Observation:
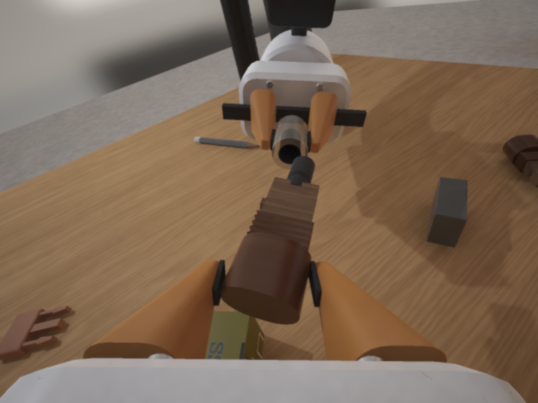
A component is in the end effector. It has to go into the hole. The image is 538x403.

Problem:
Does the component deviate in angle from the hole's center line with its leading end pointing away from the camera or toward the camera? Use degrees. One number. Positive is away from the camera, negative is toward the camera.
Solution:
-4
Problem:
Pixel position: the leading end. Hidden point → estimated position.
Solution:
x=304, y=164
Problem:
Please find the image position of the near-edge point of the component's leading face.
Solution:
x=304, y=155
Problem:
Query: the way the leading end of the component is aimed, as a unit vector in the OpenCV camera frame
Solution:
[0.28, -0.70, 0.66]
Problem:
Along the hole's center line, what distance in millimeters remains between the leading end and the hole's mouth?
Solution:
12.0 mm
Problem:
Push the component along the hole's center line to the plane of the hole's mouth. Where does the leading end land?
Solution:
x=304, y=152
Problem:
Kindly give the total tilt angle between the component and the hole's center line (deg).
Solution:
12
